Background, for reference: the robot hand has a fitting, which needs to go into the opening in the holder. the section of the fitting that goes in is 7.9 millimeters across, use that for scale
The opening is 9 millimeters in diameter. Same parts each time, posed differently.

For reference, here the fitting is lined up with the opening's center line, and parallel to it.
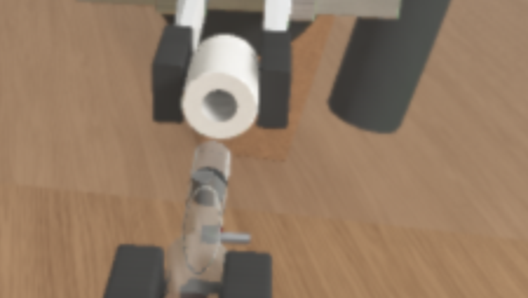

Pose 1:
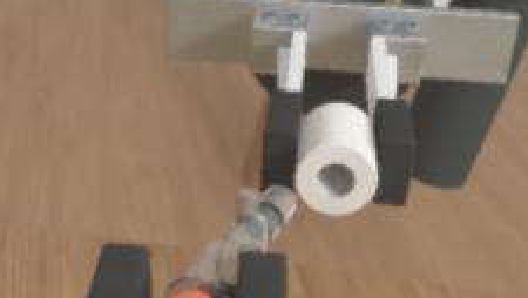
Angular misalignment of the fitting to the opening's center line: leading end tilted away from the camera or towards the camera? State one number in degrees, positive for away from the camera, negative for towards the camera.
9.5
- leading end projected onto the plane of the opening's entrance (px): (281, 188)
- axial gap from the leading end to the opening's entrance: 6.2 mm
